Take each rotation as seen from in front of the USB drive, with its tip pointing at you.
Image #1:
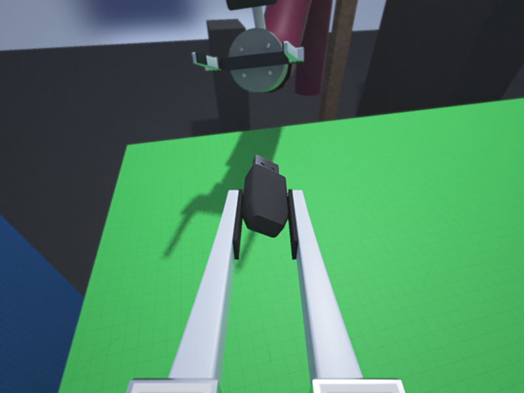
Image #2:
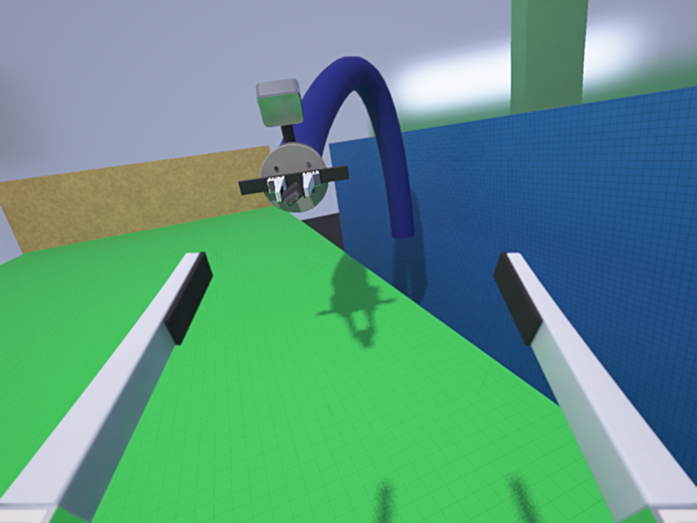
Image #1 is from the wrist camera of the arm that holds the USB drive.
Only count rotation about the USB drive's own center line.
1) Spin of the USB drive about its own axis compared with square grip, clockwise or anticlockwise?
anticlockwise
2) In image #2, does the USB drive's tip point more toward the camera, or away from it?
toward
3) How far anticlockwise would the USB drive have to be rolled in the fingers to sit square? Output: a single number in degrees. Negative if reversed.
-28
